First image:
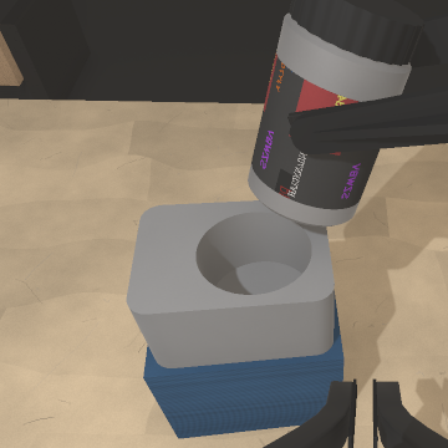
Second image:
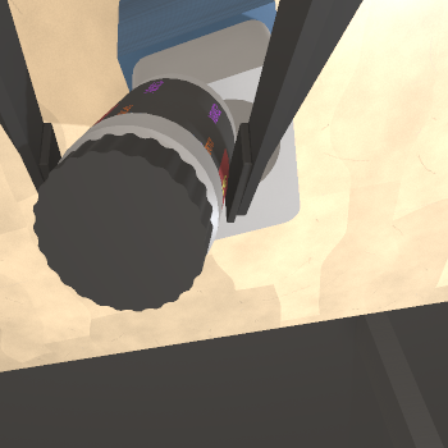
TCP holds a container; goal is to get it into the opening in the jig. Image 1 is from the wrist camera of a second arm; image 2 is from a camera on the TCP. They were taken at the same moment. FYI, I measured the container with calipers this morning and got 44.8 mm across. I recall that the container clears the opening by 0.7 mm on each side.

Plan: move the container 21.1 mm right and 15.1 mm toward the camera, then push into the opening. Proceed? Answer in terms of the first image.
Not yet. That move goes the wrong way. Swing the container's rear end 18.4 deg left and 9.1 deg toward the camera, pivoting on its leading end. Move the container 21.1 mm left and 15.1 mm toward the camera. Then push it straight in.
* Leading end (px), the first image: [302, 197]
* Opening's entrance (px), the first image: [254, 250]
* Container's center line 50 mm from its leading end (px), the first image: [339, 74]
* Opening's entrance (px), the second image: [223, 154]
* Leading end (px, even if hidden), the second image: [174, 140]
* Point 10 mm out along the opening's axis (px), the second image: [226, 168]
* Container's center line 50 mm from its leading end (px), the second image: [142, 197]
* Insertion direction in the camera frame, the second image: [-0.03, -0.79, 0.61]
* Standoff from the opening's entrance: 13.3 mm
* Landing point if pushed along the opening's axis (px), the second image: [172, 120]
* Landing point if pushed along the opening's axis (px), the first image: [303, 221]
